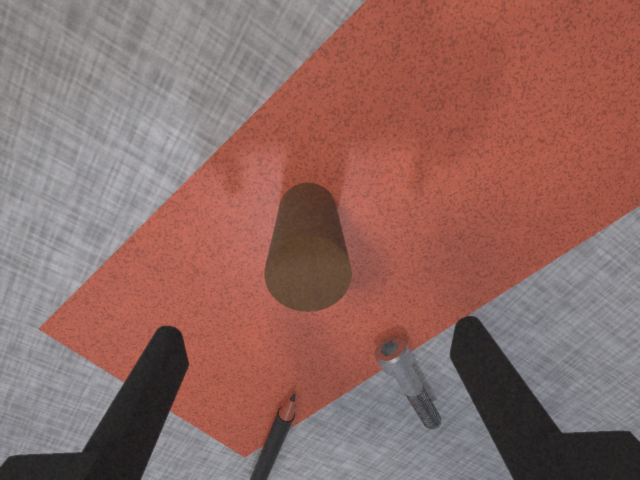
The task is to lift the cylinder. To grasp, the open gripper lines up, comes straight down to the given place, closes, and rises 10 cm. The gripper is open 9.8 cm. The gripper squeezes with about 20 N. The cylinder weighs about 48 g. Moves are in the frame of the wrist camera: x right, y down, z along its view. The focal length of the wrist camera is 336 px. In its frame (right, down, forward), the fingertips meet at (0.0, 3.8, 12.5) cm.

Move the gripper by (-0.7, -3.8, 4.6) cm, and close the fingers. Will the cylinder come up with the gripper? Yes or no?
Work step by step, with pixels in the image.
Open fingertips: (209, 242) and (402, 237)
Their height above the table: 4.3 cm
Way in: clear.
The fingers overlap it by 3.6 cm from their tips.
Width at the pads: 3.5 cm
Once gripped, the pads press on it head-on.
Weight: about 48 g
Center of mass: (308, 236), 0.0 cm horizontally from the middle of where it's gripped
The pads can hold that.
Answer: Yes

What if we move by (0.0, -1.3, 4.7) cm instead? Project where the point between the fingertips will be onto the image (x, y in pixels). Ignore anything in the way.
(320, 289)

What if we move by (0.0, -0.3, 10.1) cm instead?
(320, 291)

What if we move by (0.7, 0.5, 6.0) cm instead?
(333, 317)

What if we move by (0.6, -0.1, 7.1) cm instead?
(330, 303)
